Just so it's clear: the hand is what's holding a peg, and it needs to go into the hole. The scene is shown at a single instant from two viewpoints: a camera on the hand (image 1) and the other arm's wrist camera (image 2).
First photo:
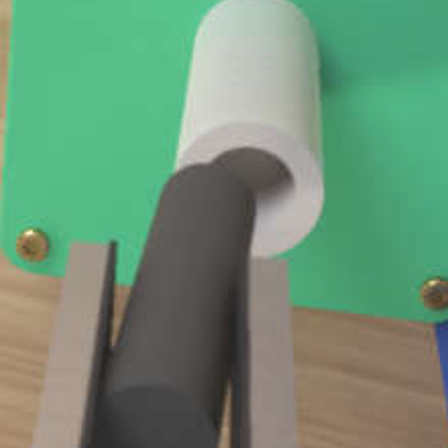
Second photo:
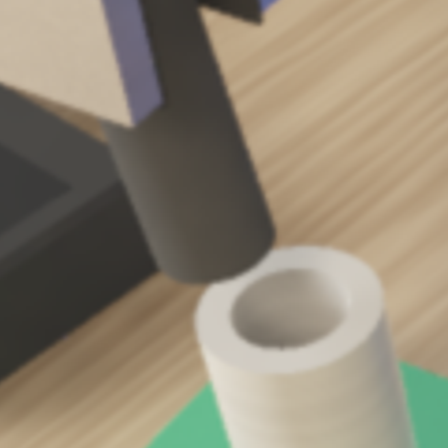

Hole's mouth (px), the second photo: (290, 308)
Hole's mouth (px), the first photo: (247, 191)
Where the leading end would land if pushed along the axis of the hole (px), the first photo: (211, 167)
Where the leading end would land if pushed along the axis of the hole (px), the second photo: (240, 329)
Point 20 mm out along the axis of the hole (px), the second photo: (246, 139)
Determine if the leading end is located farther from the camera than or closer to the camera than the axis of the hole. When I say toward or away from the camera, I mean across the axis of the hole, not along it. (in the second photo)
Closer
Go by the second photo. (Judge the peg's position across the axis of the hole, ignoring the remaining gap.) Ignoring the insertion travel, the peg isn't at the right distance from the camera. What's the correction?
Move it farther from the camera.
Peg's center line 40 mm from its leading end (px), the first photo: (164, 392)
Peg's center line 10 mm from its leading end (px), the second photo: (183, 157)
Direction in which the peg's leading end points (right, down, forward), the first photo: [0.17, -0.24, 0.96]
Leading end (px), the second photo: (216, 243)
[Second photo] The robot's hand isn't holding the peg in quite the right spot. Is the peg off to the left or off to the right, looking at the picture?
It's off to the left.
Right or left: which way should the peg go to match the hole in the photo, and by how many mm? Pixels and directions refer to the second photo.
Right, 5 mm
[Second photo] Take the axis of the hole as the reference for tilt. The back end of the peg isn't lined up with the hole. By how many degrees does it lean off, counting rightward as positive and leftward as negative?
-4°
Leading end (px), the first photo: (207, 208)
